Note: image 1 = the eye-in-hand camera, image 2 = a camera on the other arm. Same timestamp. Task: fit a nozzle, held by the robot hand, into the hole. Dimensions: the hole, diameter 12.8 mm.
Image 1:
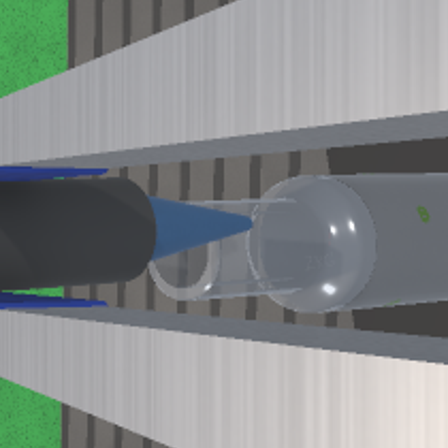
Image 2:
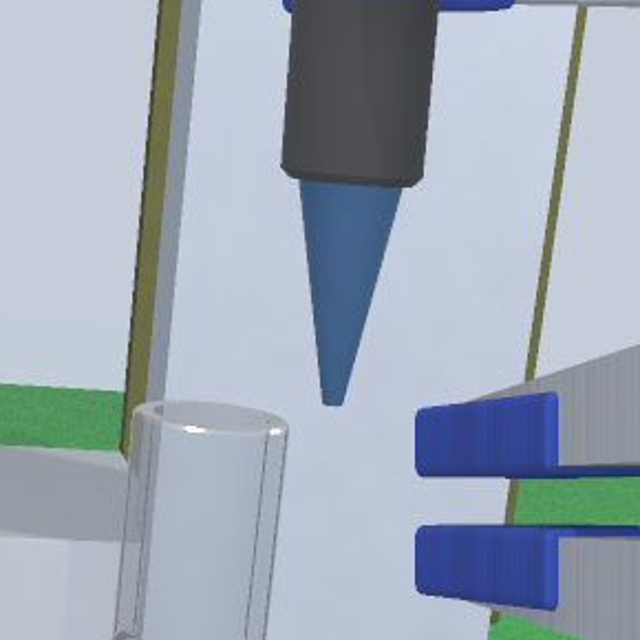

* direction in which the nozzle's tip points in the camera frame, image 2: [-0.08, 0.97, 0.24]
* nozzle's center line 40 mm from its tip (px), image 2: [362, 43]
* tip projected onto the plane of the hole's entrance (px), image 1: [251, 223]
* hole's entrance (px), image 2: [211, 415]
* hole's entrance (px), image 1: [179, 251]
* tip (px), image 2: [332, 404]
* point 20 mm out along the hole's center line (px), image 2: [230, 231]
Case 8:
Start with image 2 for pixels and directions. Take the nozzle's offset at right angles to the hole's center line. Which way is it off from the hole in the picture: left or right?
Right
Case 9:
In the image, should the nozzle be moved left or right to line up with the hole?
Left
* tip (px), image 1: [247, 223]
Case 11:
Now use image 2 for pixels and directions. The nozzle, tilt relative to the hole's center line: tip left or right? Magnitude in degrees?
right, 2°
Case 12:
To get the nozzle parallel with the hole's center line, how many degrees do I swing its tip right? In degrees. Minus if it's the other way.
-2
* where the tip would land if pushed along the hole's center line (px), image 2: [331, 413]
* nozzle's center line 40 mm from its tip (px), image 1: [44, 233]
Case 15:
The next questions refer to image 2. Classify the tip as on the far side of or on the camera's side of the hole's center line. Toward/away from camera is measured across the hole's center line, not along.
far side
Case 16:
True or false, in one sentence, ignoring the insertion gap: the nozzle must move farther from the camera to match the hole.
False, it must not move farther from the camera.
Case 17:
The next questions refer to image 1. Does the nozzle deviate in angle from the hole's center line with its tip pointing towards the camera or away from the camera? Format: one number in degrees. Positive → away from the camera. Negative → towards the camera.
-2
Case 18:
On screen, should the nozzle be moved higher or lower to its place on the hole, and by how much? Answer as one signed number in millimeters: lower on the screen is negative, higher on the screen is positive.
-4.1 mm
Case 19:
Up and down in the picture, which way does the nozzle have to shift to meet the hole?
Down
